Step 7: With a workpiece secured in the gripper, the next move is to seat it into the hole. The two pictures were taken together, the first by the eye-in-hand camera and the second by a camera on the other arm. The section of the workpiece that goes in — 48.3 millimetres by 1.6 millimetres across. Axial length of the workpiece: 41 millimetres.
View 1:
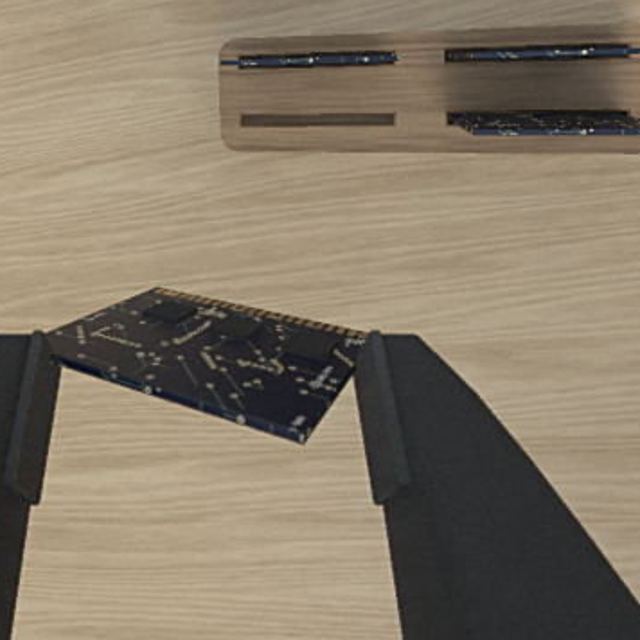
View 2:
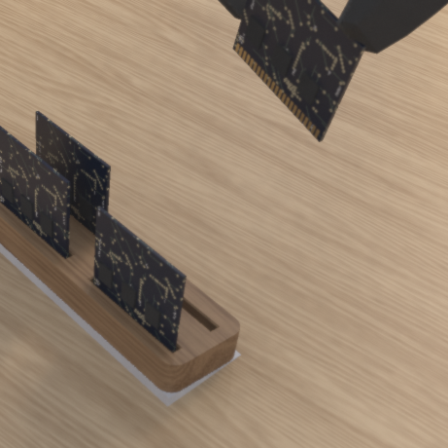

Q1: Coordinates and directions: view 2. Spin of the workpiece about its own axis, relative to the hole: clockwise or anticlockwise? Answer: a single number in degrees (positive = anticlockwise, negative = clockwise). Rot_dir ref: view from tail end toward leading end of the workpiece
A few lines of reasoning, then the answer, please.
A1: Across its leading end, its midline runs from (234, 49) to (319, 140)
Matched to the hole, that would run from (232, 50) to (322, 139)
So it's rolled about 3° clockwise
So: -3
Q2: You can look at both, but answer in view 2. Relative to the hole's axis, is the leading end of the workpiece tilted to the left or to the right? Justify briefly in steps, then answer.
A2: Leading end at (276, 94)
30 mm back along its center line: (302, 24)
If it were straight, that would be at (293, 8)
The difference has a component of 10.3 px to the right
At about 3.12 px/mm, that's 10.3 / 3.12 = 3.3 mm
Its tail end leans asin(3.3 / 30) = 6° that way, so its leading end points to the left
So: Left
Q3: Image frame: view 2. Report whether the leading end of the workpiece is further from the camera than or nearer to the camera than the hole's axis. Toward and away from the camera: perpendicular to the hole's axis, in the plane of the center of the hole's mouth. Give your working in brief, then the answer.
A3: Leading end at (276, 94), hole at (171, 292)
Gap along the axis ≈ 81.9 mm
Pushed straight in, it lands at (239, 274)
Its miss has a component of 29.2 px further from the camera
Scale that way ≈ 1.59 px/mm
Offset = 29.2 / 1.59 = 18.4 mm
So: Further
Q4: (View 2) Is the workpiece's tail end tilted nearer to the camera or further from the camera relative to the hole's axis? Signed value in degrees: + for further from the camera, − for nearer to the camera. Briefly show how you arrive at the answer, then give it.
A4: If it were straight, the workpiece would be seen about 62° from end-on
It's seen about 48° from end-on
Its tail end leans 62 - 48 = 14° nearer to the camera, so its leading end points further from the camera
So: -14
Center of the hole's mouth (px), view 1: (314, 119)
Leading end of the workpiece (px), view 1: (256, 311)
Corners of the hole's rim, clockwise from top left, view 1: (240, 114), (393, 113), (394, 124), (240, 125)
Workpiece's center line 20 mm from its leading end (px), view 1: (210, 341)
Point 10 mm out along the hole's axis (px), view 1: (313, 122)
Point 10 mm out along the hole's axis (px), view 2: (173, 273)
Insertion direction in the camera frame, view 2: [-0.12, 0.68, 0.72]
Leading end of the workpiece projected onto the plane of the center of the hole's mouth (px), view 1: (292, 210)
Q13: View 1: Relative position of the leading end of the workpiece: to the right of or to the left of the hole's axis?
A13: Left
